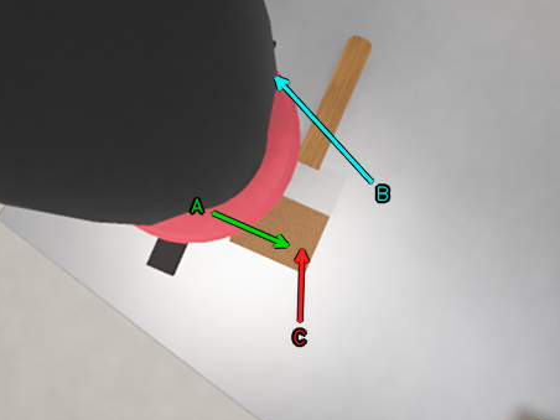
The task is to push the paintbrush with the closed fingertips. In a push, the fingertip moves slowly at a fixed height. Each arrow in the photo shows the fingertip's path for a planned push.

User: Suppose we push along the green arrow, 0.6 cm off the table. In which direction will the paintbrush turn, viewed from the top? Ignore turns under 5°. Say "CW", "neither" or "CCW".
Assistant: CCW
